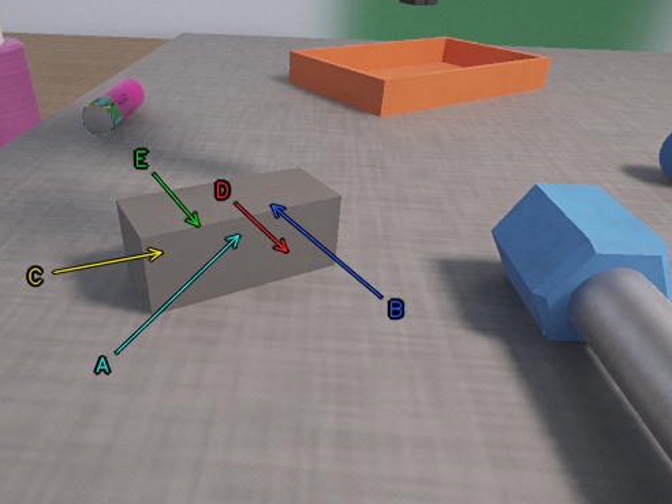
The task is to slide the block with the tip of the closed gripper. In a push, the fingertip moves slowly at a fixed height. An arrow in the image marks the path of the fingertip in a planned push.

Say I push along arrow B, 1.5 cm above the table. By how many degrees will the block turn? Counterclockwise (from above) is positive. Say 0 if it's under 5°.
46
